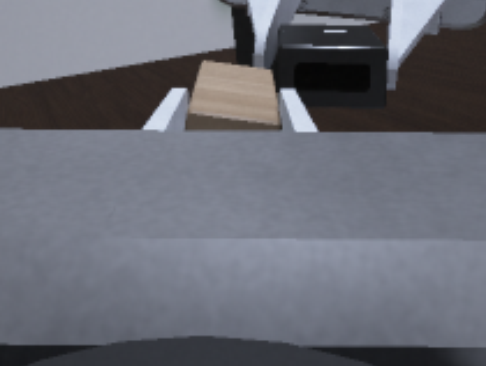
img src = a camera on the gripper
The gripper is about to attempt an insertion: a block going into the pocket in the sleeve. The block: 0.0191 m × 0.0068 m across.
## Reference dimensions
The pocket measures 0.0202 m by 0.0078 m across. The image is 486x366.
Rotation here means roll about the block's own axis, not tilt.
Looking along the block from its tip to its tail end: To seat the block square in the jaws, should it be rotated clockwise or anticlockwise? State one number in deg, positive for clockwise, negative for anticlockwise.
+7.5
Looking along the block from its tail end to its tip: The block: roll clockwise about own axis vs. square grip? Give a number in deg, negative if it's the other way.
+7.5
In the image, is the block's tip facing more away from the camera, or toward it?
away
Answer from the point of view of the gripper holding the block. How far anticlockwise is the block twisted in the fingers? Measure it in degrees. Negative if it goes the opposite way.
-7.5
